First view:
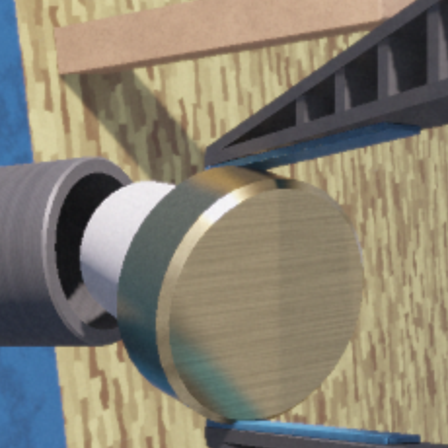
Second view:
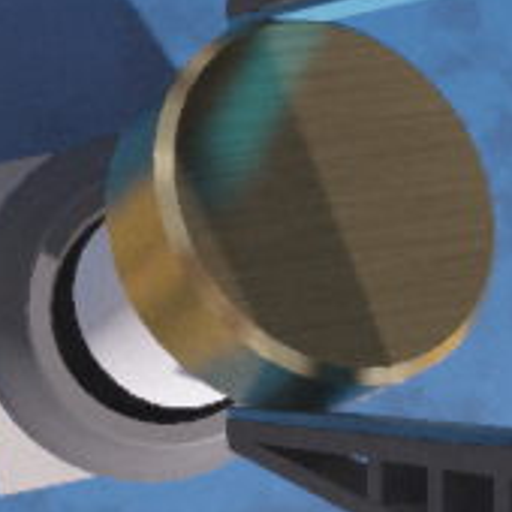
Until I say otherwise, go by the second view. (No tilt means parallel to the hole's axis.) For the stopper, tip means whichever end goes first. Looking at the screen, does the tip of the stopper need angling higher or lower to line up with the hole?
Higher
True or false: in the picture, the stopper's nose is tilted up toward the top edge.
False
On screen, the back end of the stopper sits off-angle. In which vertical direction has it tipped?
Up
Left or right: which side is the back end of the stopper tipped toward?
Right
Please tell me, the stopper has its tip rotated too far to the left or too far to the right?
Too far to the left.
